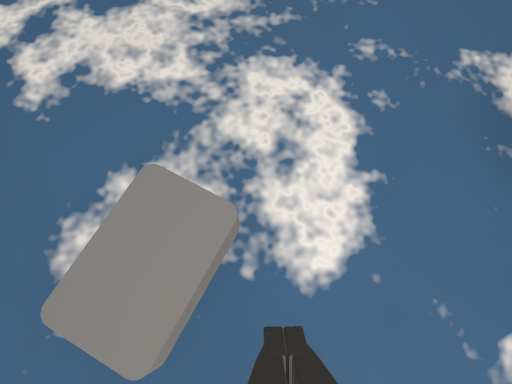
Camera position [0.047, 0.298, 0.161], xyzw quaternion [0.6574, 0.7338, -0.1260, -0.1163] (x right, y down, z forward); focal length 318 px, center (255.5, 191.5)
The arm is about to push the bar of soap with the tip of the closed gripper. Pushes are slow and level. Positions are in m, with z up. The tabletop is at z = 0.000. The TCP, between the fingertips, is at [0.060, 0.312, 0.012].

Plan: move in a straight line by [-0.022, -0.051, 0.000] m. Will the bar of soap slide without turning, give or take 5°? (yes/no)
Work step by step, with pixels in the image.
The push goes from [282, 342] to [174, 276].
In the image, it goes mostly left.
The center of mass is at [152, 263].
The push's line passes through the center of mass.
Pushing left, through the center of mass, slides it with almost no turn.
Answer: yes
